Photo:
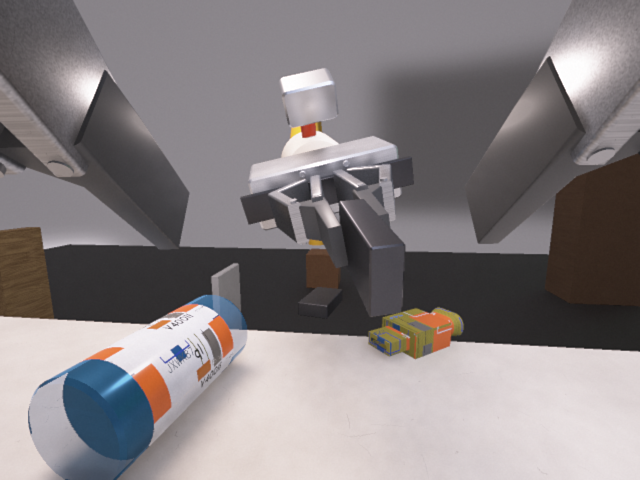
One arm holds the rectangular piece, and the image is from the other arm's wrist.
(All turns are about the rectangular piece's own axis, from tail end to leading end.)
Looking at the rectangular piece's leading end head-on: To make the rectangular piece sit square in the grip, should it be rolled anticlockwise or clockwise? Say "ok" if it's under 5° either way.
anticlockwise
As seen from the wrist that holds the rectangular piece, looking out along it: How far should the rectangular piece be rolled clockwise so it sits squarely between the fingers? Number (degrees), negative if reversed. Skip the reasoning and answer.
8
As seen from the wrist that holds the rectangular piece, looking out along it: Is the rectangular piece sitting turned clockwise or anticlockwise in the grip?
anticlockwise
